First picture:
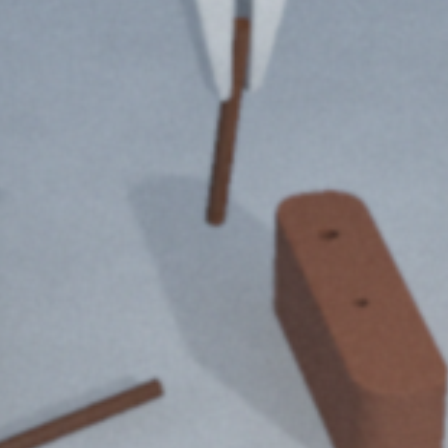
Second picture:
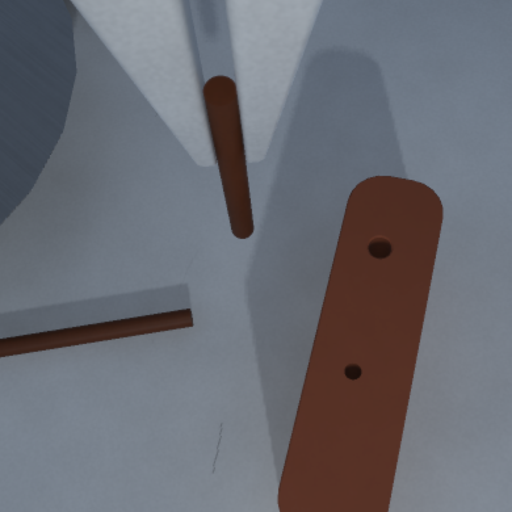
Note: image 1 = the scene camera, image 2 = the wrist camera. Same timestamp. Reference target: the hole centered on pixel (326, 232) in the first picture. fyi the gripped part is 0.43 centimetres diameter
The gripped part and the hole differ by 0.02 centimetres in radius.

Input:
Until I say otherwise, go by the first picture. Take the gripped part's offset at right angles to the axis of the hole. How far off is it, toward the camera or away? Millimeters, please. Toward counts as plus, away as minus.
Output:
+13.4 mm
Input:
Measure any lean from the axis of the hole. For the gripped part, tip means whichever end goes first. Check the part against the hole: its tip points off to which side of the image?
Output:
Left
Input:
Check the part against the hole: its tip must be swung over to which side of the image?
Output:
Right
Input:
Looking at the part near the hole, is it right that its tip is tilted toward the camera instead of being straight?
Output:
No
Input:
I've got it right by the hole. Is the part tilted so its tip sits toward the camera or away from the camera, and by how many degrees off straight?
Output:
Tip away from the camera, 5.0°
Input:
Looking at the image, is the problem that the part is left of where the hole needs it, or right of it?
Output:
It's left of it.
